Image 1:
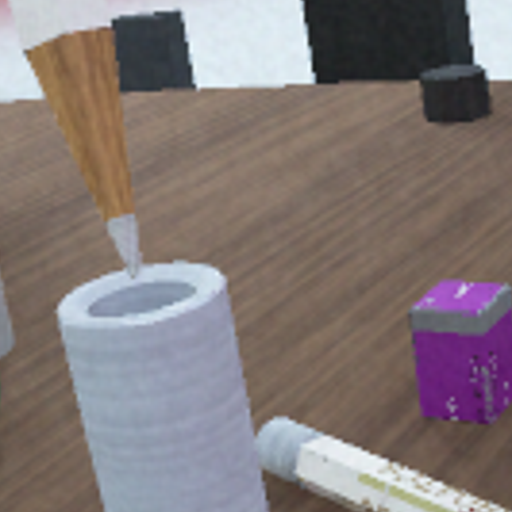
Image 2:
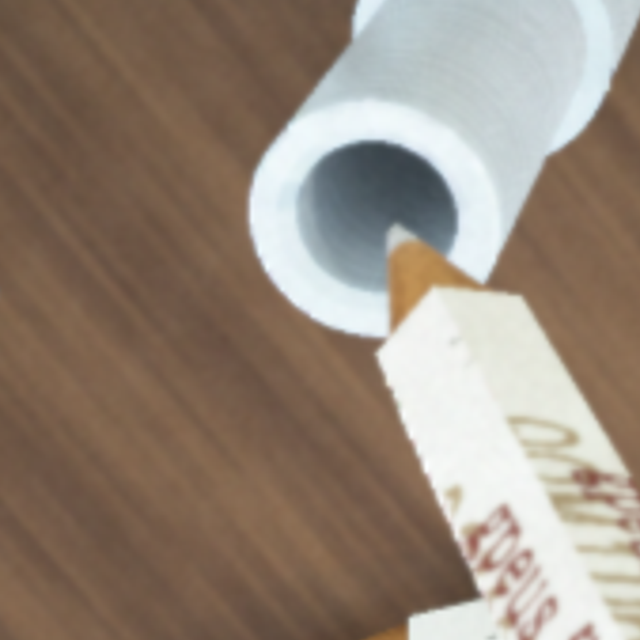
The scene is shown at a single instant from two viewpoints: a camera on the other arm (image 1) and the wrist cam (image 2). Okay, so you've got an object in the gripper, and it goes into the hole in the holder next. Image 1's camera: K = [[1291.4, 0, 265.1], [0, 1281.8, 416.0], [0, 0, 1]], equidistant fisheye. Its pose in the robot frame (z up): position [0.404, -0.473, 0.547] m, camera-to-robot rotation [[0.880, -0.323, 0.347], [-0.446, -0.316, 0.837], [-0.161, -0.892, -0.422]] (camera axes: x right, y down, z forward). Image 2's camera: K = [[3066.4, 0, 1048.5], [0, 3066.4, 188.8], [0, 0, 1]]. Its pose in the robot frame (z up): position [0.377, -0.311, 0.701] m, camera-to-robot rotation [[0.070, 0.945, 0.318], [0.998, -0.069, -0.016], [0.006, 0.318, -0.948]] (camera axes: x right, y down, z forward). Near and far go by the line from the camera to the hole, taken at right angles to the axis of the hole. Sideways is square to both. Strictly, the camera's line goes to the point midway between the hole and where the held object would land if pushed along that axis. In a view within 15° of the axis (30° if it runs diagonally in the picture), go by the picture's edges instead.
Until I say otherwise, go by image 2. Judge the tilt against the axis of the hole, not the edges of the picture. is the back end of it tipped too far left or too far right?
right
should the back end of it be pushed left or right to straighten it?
left
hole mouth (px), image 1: (139, 291)
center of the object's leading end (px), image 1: (137, 276)
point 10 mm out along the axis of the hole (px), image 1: (119, 194)
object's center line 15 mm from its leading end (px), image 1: (94, 132)
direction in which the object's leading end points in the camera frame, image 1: [0.28, 0.96, 0.10]
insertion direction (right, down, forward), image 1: [0.16, 0.89, 0.42]
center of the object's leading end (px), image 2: (396, 233)
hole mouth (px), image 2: (373, 222)
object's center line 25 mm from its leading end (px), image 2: (465, 365)
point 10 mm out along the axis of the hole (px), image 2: (342, 273)
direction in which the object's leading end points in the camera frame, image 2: [-0.35, -0.30, 0.89]
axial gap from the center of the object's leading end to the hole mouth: 1.0 mm
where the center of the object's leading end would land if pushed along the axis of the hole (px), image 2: (398, 228)
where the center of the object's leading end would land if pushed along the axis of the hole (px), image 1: (139, 286)
